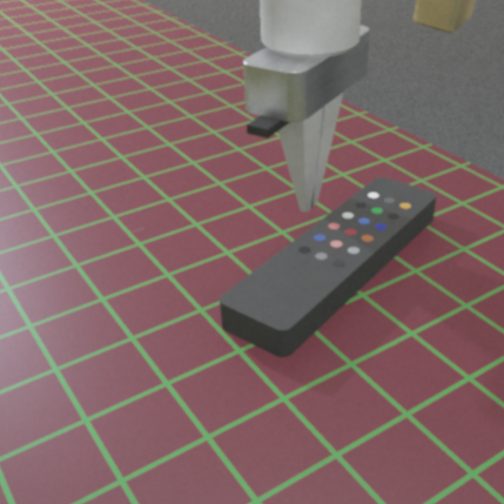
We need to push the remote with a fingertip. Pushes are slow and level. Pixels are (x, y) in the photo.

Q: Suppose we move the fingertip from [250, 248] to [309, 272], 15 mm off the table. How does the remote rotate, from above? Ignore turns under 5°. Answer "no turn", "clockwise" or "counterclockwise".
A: counterclockwise
